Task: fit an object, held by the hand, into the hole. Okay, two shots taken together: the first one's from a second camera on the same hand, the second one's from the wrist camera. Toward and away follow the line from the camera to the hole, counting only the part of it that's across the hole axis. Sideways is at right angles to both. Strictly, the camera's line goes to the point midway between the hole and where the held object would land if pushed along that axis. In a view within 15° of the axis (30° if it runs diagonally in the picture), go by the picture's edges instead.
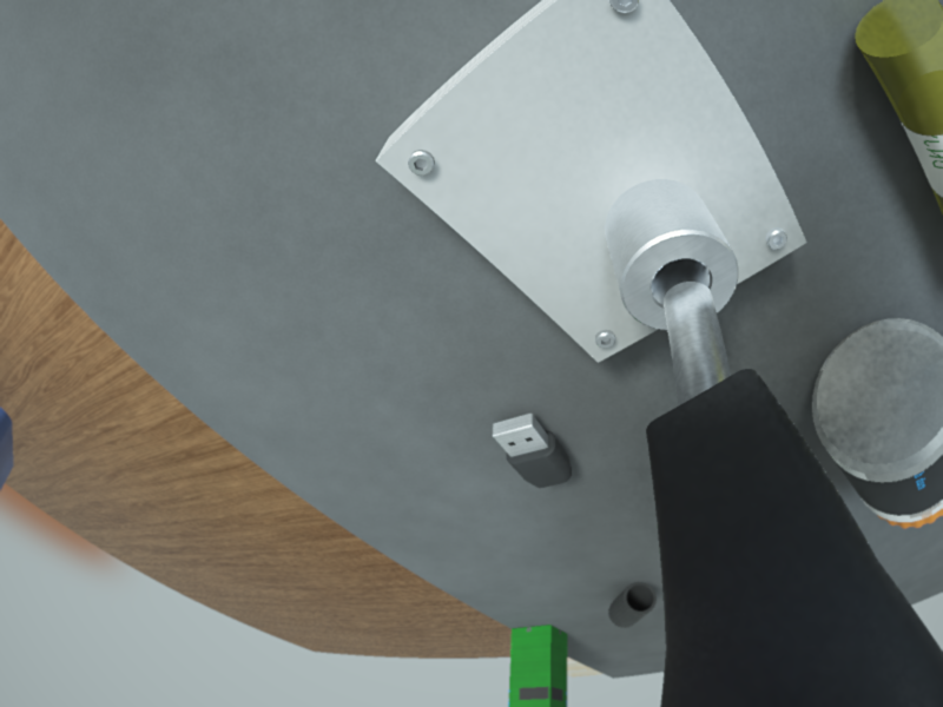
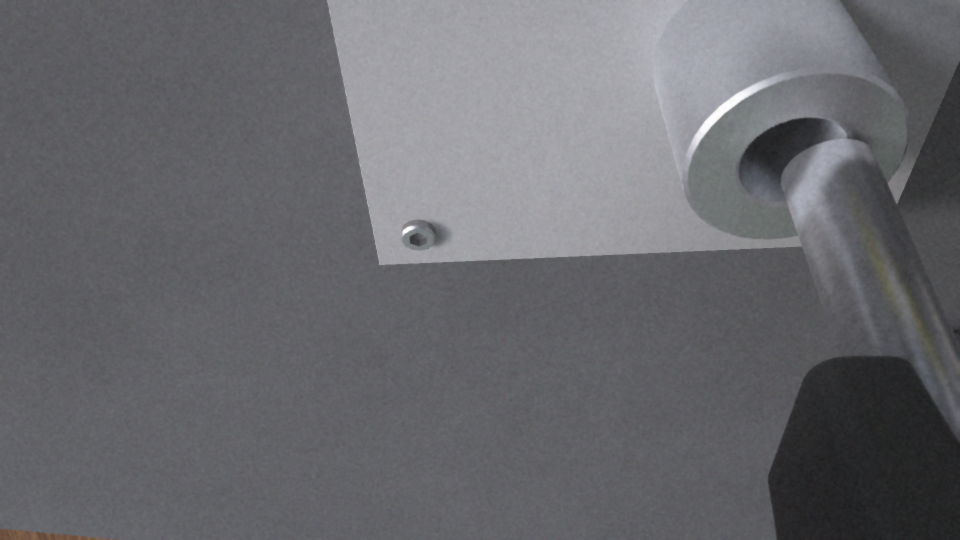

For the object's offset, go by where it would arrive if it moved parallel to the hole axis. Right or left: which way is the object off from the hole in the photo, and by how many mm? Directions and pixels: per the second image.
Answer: Right, 2.1 mm

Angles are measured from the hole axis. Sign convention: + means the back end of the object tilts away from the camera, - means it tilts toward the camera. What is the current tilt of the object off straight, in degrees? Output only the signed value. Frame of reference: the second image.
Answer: +6

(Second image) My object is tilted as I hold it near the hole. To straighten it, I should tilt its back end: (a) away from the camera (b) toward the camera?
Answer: b

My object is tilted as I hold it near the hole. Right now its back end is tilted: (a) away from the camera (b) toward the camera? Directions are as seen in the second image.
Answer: a

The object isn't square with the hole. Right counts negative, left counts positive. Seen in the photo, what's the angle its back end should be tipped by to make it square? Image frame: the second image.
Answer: -3°

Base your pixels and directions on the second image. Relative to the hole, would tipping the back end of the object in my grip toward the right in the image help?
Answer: Yes

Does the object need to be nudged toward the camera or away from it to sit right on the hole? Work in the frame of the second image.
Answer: Toward it

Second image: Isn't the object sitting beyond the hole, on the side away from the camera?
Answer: Yes

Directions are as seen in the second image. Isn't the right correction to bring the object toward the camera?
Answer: Yes
